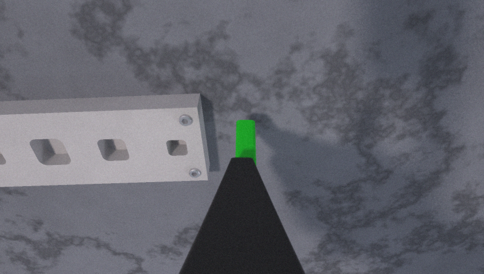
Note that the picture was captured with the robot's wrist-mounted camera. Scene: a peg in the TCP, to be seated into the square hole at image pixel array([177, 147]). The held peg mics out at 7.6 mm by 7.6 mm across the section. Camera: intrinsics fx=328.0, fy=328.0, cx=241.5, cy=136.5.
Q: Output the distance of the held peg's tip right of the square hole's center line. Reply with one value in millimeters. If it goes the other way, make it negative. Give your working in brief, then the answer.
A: Tip at (245, 126), square hole at (177, 147)
Gap along the axis ≈ 0.9 mm
Pushed straight in, it lands at (245, 125)
Its miss has a component of 65.0 px right
Scale that way ≈ 2.37 px/mm
Offset = 65.0 / 2.37 = 27.4 mm
So: 27.4

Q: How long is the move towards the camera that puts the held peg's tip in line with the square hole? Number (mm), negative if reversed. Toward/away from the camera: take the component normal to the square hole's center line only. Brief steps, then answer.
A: Tip at (245, 126), square hole at (177, 147)
Gap along the axis ≈ 0.9 mm
Pushed straight in, it lands at (245, 125)
Its miss has a component of 31.1 px towards the camera
Scale that way ≈ 1.88 px/mm
Offset = 31.1 / 1.88 = 16.5 mm
So: -16.5

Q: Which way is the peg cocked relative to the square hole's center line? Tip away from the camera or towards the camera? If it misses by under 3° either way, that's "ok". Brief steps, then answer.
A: Tip at (245, 126)
10 mm back along its center line: (245, 145)
If it were straight, that would be at (245, 141)
The difference has a component of 4.0 px away from the camera
At about 2.05 px/mm, that's 4.0 / 2.05 = 2.0 mm
Its tail end leans asin(2.0 / 10) = 12° that way, so its tip points towards the camera
So: Towards

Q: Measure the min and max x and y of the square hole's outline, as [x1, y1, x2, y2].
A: [165, 139, 188, 155]

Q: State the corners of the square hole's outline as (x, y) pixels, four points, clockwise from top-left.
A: (165, 140), (185, 139), (188, 155), (169, 155)

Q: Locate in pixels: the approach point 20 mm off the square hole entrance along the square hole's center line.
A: (168, 180)

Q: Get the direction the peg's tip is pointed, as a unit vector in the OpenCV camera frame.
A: [0.01, -0.74, 0.67]
